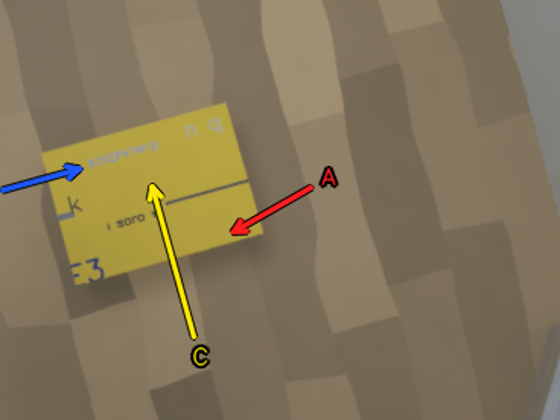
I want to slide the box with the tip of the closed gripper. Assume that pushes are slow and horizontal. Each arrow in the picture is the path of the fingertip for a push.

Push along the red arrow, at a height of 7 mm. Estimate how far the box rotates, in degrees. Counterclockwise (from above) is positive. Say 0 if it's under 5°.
-15
